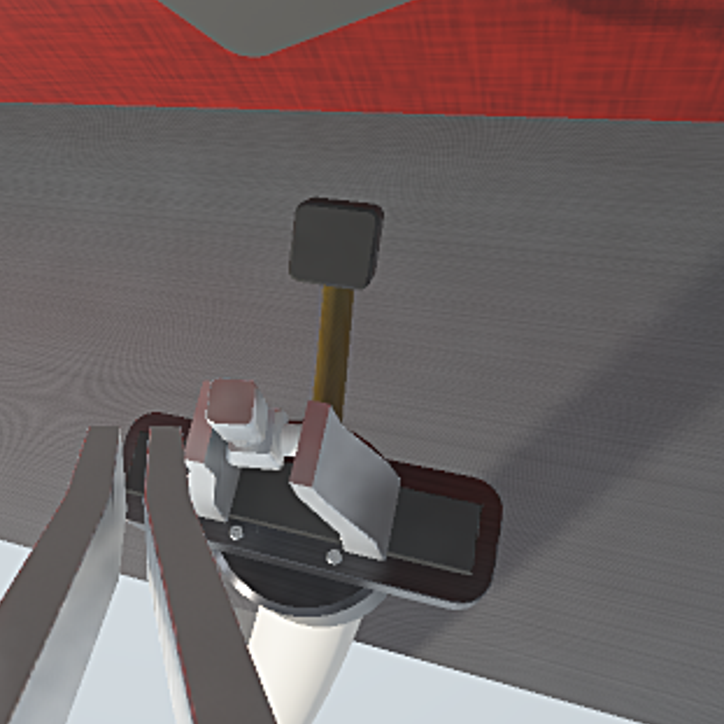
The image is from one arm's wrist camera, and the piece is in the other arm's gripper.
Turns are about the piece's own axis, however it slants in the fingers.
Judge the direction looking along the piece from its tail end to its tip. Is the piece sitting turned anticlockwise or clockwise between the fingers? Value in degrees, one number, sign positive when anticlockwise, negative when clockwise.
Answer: -7
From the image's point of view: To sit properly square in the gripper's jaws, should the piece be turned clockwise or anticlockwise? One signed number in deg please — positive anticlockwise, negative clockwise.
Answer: -7
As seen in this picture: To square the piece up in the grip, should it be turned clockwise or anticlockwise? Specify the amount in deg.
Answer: 7° clockwise
